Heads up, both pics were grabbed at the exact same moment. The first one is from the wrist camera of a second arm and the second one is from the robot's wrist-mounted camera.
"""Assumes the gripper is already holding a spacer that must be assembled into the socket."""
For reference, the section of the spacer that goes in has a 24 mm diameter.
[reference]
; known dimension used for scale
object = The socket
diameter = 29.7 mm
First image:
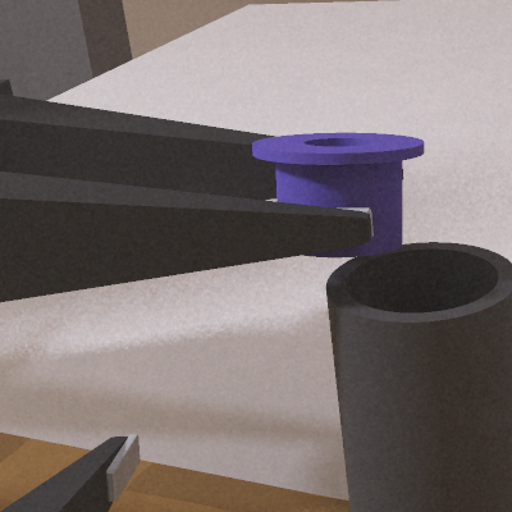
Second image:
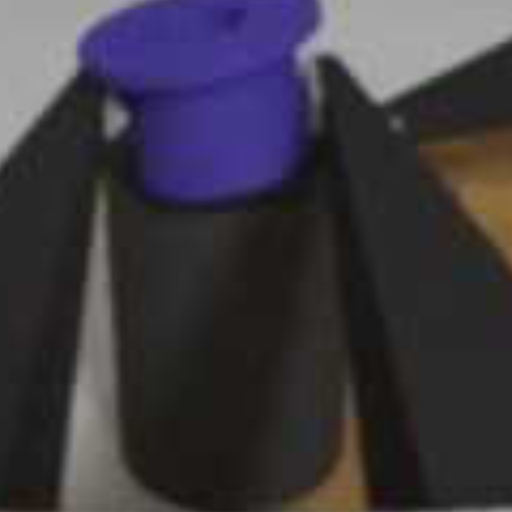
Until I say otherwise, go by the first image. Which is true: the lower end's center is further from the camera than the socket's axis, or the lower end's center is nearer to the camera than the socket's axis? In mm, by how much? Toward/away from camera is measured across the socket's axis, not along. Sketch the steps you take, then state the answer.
The first image: lower end at (340, 243), socket at (421, 278)
The second image: lower end at (226, 156), socket at (227, 151)
Let g be the gap along the axis, d the offset away from the first image's camera, and s the offset to the right in the first image
s ≈ -15.1 mm
In the first image it looks 7.9 mm out along the axis: 0.91 g + 0.41 d + 0.02 s = 7.9
In the second image it looks -0.2 mm across the axis (right is positive): -0.97 d - 0.24 s = -0.2
Solving: g = 7.2 mm, d = 3.9 mm
Answer: Further, 3.9 mm
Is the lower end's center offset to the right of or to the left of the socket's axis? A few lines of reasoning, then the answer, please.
Lower end at (340, 243), socket at (421, 278)
Gap along the axis ≈ 7.1 mm
Pushed straight in, it lands at (343, 277)
Its miss has a component of 77.3 px to the left
Scale that way ≈ 5.13 px/mm
Offset = 77.3 / 5.13 = 15.1 mm
Answer: Left
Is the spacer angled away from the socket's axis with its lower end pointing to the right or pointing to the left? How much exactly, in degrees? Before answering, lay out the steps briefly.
Lower end at (340, 243)
10 mm back along its center line: (339, 192)
If it were straight, that would be at (335, 194)
The difference has a component of 3.8 px to the right
At about 5.26 px/mm, that's 3.8 / 5.26 = 0.7 mm
Its tail end leans asin(0.7 / 10) = 4° that way, so its lower end points to the left
Answer: Left, 4°
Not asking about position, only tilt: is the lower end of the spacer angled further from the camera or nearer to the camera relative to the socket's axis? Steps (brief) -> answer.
If it were straight, the spacer would be seen about 68° from end-on
It's seen about 78° from end-on
Its tail end leans 78 - 68 = 10° further from the camera, so its lower end points nearer to the camera
Answer: Nearer
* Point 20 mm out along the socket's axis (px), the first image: (415, 180)
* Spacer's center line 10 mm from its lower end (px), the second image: (211, 89)
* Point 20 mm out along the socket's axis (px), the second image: (225, 25)
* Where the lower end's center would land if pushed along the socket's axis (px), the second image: (227, 202)
